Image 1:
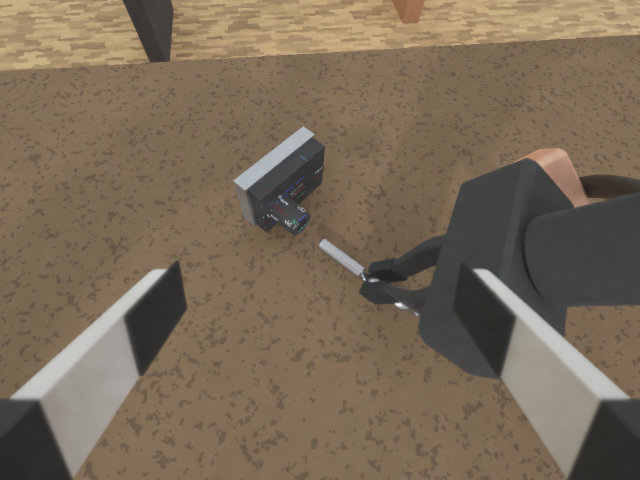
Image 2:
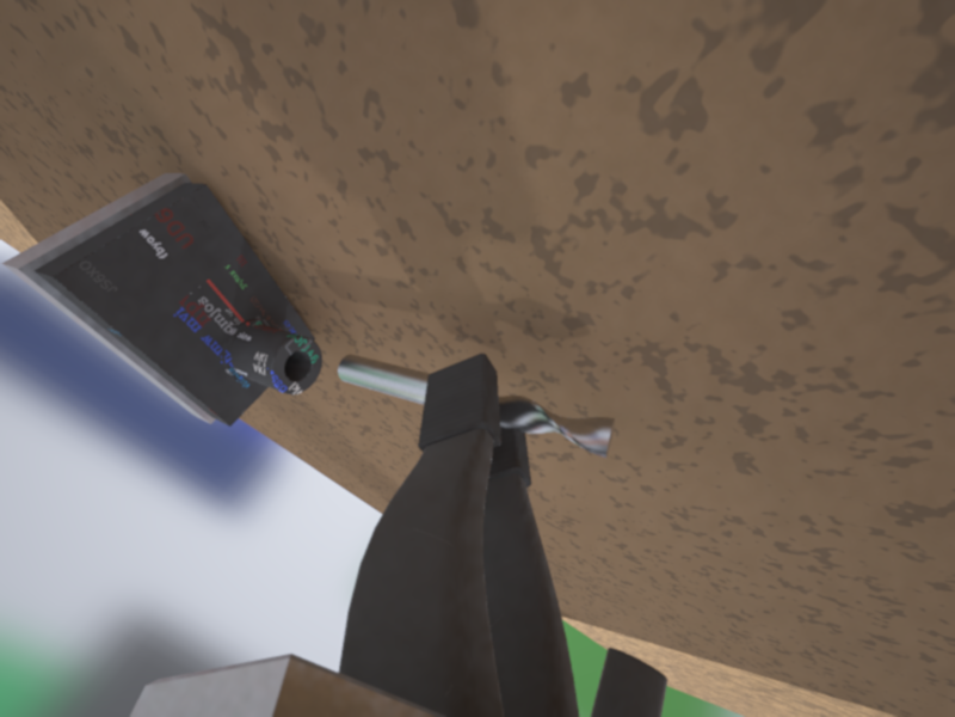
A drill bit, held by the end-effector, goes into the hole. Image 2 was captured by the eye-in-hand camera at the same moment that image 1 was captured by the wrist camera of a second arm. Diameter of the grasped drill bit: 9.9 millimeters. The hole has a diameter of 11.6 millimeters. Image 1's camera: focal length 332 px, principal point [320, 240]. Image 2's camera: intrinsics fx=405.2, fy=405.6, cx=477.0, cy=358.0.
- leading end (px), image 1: [320, 242]
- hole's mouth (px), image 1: [302, 224]
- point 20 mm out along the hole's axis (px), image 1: [320, 239]
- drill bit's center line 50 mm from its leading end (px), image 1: [371, 280]
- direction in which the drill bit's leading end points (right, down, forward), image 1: [-0.78, -0.58, 0.24]
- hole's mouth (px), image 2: [298, 366]
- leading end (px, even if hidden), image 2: [347, 367]
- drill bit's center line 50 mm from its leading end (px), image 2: [467, 399]
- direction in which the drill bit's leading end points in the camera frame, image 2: [-0.86, -0.18, 0.48]
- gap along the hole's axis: 20.1 mm
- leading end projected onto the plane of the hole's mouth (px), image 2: [308, 355]
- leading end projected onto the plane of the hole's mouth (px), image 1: [302, 228]
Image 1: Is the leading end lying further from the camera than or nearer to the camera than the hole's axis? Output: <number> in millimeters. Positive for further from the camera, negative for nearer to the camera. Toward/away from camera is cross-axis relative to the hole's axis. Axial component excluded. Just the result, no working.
5.2
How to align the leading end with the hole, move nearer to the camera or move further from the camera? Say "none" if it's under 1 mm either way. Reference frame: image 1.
nearer
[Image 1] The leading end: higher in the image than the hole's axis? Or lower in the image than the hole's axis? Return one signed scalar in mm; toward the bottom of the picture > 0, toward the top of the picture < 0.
1.9
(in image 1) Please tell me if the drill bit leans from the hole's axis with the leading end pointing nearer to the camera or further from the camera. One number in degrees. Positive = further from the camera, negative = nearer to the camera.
-2
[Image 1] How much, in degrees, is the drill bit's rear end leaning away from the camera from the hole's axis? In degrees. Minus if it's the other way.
2
